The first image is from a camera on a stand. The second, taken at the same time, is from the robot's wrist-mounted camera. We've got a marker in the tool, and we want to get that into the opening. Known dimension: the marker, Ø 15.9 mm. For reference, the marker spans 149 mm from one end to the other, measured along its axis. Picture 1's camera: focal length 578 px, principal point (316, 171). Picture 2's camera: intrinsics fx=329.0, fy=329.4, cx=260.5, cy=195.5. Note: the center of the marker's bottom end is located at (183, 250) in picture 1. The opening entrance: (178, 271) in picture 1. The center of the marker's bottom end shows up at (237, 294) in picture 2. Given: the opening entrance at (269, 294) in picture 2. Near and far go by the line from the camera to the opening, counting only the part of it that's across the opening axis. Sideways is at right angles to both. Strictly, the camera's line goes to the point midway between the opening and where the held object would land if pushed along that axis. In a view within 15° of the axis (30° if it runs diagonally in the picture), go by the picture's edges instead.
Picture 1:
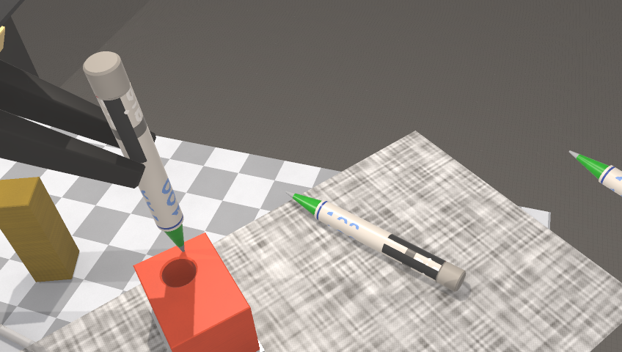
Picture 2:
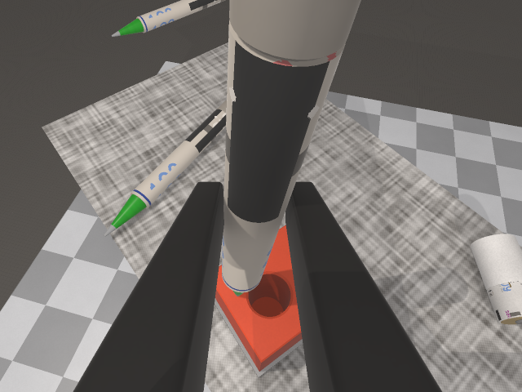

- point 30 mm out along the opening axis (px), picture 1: (167, 240)
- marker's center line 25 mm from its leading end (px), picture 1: (173, 228)
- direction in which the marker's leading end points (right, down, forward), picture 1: [0.06, 0.64, 0.76]
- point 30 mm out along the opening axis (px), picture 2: (272, 273)
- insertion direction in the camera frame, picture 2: [-0.02, 0.53, 0.85]
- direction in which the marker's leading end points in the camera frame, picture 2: [-0.11, 0.52, 0.85]
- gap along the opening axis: 0 mm
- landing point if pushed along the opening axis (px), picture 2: (237, 294)
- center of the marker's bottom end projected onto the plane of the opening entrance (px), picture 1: (183, 251)
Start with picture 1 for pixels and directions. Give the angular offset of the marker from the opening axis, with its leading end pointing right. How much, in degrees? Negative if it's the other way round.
3
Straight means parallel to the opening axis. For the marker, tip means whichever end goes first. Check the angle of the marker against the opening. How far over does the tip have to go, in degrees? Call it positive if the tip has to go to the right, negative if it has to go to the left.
-3°
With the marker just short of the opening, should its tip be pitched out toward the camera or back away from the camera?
Out toward the camera
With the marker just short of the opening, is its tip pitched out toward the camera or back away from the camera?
Back away from the camera
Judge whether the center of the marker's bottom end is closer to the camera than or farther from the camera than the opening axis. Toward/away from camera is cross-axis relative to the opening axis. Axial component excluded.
farther
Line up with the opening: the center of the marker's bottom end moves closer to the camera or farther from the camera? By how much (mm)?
14 mm closer
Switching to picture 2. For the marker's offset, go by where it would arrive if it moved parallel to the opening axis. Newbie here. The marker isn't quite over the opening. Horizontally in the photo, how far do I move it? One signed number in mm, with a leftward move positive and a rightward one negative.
-15 mm
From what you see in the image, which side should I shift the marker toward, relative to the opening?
The right
